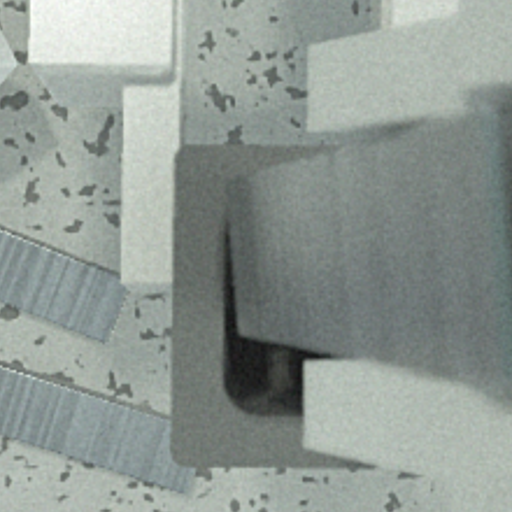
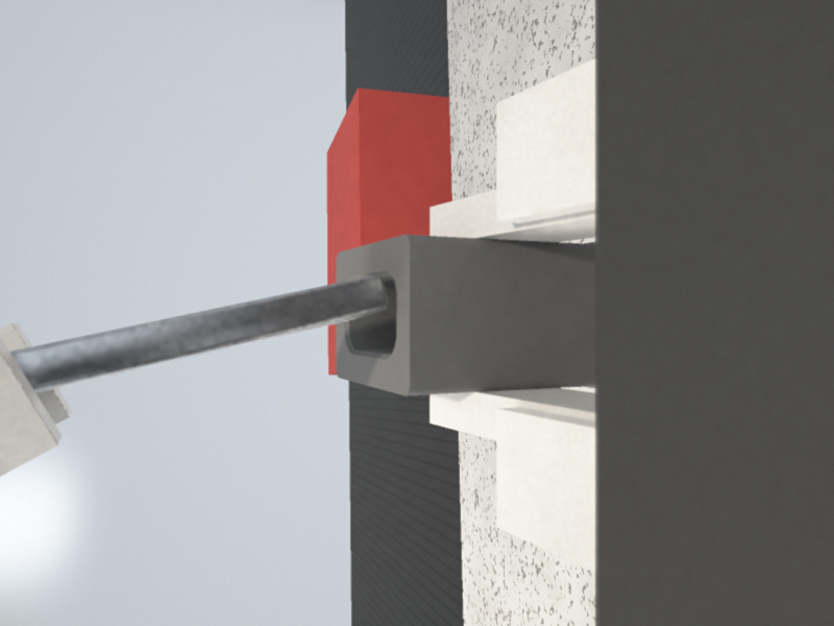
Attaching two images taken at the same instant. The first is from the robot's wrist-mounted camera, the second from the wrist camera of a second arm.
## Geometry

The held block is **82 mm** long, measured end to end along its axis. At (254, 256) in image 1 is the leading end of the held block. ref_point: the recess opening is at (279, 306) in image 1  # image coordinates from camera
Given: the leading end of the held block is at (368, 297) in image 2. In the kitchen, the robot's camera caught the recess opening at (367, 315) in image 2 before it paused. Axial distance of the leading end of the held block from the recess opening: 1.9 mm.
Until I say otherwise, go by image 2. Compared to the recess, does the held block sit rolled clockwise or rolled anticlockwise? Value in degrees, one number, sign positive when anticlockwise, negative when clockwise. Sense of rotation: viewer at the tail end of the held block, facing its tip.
6
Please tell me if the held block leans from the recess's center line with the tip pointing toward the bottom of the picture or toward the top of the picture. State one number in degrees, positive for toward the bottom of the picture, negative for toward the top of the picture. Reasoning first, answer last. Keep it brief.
Tip at (368, 297)
30 mm back along its center line: (181, 339)
If it were straight, that would be at (176, 295)
The difference has a component of 43.6 px toward the bottom of the picture
At about 6.79 px/mm, that's 43.6 / 6.79 = 6.4 mm
Its tail end leans asin(6.4 / 30) = 12° that way, so its tip points toward the top of the picture
So: -12
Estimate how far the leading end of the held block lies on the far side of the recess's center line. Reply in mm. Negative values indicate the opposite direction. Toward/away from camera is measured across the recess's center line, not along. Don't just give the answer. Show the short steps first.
Tip at (368, 297), recess at (367, 315)
Gap along the axis ≈ 1.9 mm
Pushed straight in, it lands at (379, 297)
Its miss has a component of 11.6 px nearer to the camera
Scale that way ≈ 2.05 px/mm
Offset = 11.6 / 2.05 = 5.7 mm
So: -5.7
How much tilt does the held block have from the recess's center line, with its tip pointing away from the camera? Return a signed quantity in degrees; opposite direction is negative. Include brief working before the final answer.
If it were straight, the held block would be seen about 70° from end-on
It's seen about 70° from end-on
Its tail end leans 70 - 70 = 0°
So: 0
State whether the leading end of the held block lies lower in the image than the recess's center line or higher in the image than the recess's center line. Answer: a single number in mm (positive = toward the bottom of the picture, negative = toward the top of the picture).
-3.0
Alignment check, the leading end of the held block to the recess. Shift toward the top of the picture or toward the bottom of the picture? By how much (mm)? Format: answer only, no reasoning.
down, 3.0 mm
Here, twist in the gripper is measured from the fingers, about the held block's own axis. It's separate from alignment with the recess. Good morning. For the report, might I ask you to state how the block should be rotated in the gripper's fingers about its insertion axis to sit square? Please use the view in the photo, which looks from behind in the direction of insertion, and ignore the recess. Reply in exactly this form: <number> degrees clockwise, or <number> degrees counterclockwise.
6 degrees clockwise
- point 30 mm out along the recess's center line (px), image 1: (284, 317)
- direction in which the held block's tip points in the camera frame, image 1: [-0.22, 0.01, 0.98]
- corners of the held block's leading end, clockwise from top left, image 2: (350, 292), (383, 278), (389, 303), (356, 314)
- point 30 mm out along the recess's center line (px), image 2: (186, 315)
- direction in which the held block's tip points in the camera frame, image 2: [0.89, -0.21, 0.41]
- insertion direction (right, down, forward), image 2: [0.91, 0.00, 0.41]
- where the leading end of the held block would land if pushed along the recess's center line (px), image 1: (254, 256)
